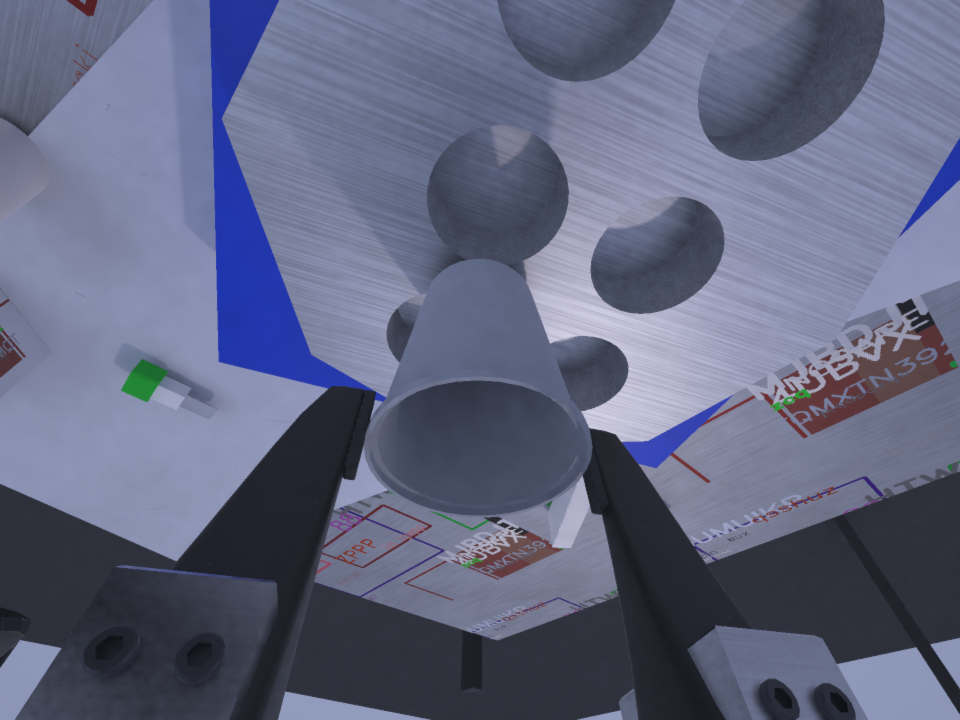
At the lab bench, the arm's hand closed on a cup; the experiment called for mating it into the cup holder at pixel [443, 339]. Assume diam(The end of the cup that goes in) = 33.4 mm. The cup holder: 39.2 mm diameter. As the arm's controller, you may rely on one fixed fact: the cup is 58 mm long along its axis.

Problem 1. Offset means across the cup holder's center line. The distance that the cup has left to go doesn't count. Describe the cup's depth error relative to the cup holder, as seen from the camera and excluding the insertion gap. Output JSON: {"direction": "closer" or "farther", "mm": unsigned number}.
{"direction": "closer", "mm": 18.6}

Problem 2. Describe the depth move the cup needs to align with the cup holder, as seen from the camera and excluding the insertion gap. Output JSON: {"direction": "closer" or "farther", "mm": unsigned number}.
{"direction": "farther", "mm": 18.6}

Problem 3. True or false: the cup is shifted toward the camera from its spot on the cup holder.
True

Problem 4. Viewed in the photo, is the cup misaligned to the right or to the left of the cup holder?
Right

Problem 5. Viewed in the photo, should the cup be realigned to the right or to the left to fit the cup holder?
Left
